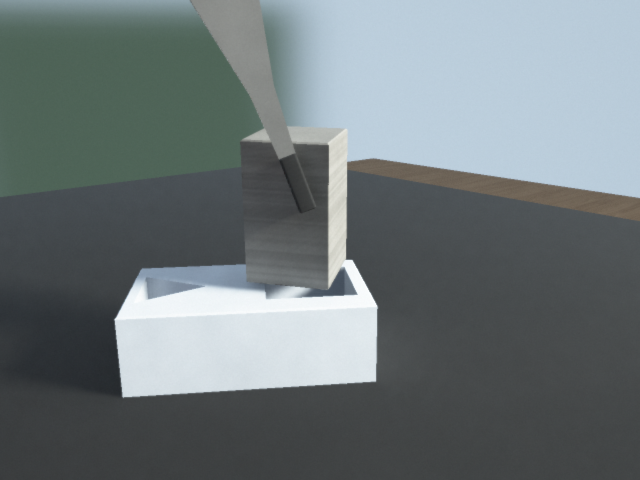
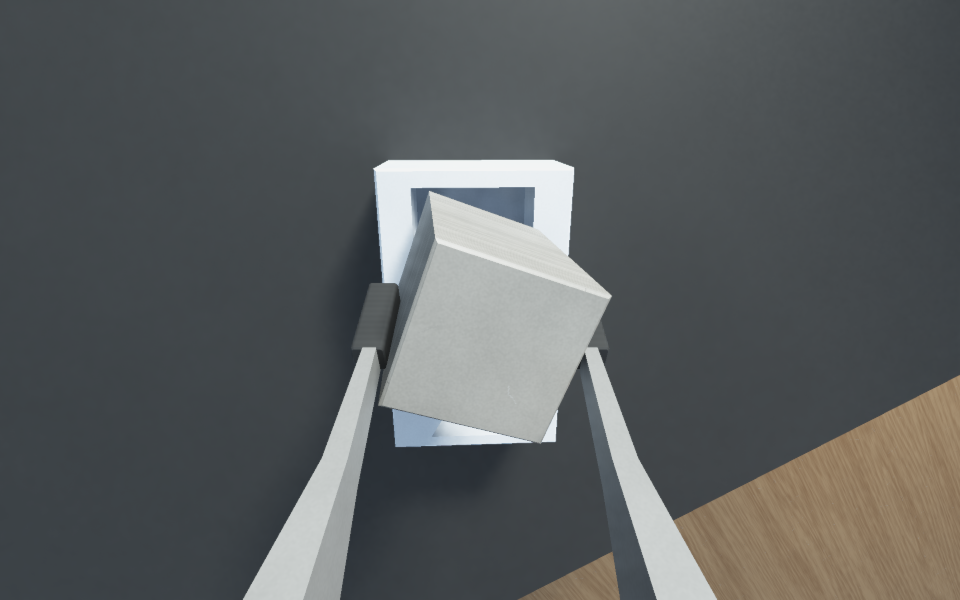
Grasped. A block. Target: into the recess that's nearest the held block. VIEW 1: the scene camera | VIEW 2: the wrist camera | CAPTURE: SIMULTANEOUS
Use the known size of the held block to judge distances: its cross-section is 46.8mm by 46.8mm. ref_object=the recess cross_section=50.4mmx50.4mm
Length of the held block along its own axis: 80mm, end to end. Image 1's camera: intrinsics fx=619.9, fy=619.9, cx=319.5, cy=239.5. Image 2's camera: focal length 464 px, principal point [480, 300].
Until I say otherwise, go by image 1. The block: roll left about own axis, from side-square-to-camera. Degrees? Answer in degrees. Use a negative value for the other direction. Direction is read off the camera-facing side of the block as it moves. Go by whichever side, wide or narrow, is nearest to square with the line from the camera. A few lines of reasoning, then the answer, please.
Across its tip, its midline runs from [261, 267] to [336, 274]
Square to the camera, that would run from [259, 271] to [337, 270]
So it's rolled about 16° left
Answer: 16

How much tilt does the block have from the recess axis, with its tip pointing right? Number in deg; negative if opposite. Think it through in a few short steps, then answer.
Tip at [298, 270]
50 mm back along its center line: [297, 187]
If it were straight, that would be at [296, 186]
The difference has a component of 0.3 px right
At about 1.79 px/mm, that's 0.3 / 1.79 = 0.2 mm
Its back end leans asin(0.2 / 50) = 0° that way
Answer: 0

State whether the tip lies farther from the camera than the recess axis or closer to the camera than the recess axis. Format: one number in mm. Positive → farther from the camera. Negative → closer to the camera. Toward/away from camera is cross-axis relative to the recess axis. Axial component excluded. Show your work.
Image 1: tip at [298, 270], recess at [308, 281]
Image 2: tip at [465, 264], recess at [473, 248]
Let g be the gap along the axis, d the offset away from image 1's camera, and s the offset to the right in image 1
s ≈ -5.4 mm
In image 1 it looks 6.5 mm out along the axis: 0.94 g + 0.33 d = 6.5
In image 2 it looks -4.3 mm across the axis (right is positive): -0.98 d + 0.22 s = -4.3
Solving: g = 5.8 mm, d = 3.2 mm
Answer: 3.2

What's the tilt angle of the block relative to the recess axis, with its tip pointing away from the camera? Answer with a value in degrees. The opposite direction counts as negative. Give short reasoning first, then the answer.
If it were straight, the block would be seen about 72° from end-on
It's seen about 68° from end-on
Its back end leans 72 - 68 = 4° closer to the camera, so its tip points farther from the camera
Answer: 4

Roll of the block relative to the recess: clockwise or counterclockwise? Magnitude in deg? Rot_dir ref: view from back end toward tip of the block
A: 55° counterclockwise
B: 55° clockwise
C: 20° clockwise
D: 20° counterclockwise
C

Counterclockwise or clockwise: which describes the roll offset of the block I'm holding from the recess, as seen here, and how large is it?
Clockwise, 20°.

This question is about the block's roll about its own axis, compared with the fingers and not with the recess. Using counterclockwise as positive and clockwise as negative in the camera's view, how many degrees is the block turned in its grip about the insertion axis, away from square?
-20°
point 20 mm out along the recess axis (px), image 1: [307, 248]
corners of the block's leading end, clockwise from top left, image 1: [273, 254], [344, 260], [327, 289], [248, 282]
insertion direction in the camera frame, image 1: [0.01, 0.96, 0.27]
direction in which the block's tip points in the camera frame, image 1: [0.00, 0.94, 0.34]
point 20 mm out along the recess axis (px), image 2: [475, 261]
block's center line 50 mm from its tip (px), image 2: [479, 309]
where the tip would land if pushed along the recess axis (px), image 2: [465, 260]
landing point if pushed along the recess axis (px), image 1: [298, 280]
